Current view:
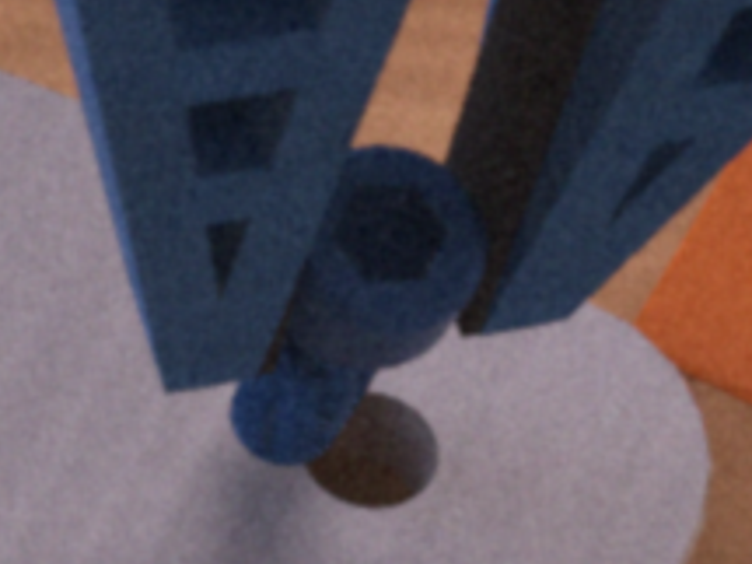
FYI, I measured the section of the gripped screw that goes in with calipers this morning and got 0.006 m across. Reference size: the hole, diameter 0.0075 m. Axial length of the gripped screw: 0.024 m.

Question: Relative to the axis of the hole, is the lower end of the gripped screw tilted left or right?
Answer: Left
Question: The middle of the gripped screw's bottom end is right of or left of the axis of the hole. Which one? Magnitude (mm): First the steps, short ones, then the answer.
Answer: Lower end at (283, 416), hole at (369, 449)
Gap along the axis ≈ 3.0 mm
Pushed straight in, it lands at (275, 446)
Its miss has a component of 91.1 px left
Scale that way ≈ 18.66 px/mm
Offset = 91.1 / 18.66 = 4.9 mm
Answer: Left, 4.9 mm
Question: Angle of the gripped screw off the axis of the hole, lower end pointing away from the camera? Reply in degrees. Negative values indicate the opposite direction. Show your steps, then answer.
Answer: Lower end at (283, 416)
20 mm back along its center line: (369, 268)
If it were straight, that would be at (347, 182)
The difference has a component of 69.7 px toward the camera
At about 17.29 px/mm, that's 69.7 / 17.29 = 4.0 mm
Its rear end leans asin(4.0 / 20) = 12° that way, so its lower end points away from the camera
Answer: +12
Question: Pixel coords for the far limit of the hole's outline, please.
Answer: (385, 394)
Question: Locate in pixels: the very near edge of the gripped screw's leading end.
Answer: (267, 465)
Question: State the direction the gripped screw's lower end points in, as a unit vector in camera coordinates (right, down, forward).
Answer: [-0.05, 0.22, 0.97]
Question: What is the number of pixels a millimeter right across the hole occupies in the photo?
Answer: 18.7
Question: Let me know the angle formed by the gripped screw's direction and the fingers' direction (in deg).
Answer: 13 degrees
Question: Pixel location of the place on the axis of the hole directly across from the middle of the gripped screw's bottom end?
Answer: (379, 419)
